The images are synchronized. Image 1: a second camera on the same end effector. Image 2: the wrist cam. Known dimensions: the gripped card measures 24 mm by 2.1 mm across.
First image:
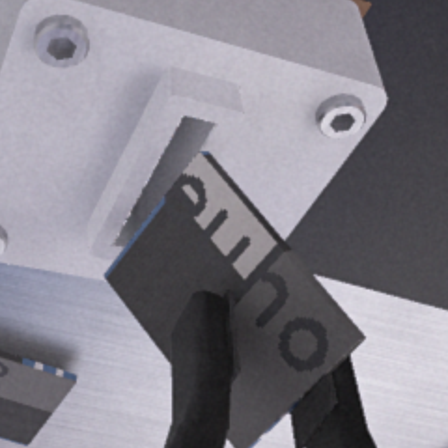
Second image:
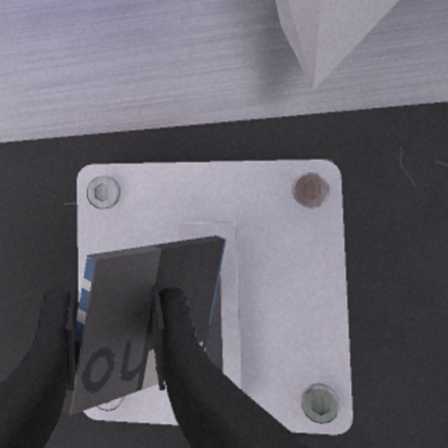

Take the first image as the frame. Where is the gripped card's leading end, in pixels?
(152, 215)
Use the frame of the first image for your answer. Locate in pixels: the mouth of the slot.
(160, 189)
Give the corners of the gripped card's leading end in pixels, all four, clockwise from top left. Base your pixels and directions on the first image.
(198, 150), (207, 150), (111, 273), (102, 275)
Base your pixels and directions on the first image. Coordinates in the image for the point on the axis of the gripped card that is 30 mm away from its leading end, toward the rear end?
(290, 387)
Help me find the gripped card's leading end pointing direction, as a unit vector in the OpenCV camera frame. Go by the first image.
[-0.59, -0.75, 0.29]
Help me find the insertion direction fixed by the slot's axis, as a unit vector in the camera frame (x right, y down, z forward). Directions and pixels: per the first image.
[-0.10, -0.82, 0.57]
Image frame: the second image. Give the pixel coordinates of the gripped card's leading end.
(209, 302)
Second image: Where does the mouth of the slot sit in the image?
(209, 313)
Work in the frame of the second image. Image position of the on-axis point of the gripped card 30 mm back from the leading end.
(87, 333)
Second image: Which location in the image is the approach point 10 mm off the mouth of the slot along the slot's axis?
(205, 325)
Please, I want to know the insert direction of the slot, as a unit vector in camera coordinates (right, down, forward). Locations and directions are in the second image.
[0.23, 0.08, 0.97]
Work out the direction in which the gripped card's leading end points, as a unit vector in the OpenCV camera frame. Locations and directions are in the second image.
[0.72, 0.03, 0.69]
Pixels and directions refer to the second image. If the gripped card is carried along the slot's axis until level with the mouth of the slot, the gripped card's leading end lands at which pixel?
(210, 299)
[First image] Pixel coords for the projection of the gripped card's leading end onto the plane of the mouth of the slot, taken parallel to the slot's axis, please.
(151, 201)
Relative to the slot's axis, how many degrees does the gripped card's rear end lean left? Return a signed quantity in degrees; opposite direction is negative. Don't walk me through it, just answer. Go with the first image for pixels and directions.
-29.8
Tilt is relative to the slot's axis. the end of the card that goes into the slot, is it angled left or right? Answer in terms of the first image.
left
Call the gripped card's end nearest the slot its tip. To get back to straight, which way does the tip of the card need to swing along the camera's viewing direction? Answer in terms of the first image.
Away from the camera
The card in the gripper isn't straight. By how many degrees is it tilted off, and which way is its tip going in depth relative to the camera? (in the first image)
14.7°, tip toward the camera
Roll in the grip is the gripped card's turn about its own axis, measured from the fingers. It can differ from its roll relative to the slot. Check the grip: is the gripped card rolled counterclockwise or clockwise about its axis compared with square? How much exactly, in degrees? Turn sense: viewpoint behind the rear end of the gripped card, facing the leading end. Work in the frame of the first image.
Clockwise, 14.5°
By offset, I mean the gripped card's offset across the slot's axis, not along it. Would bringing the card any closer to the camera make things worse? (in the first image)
No
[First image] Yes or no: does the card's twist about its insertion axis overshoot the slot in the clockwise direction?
Yes
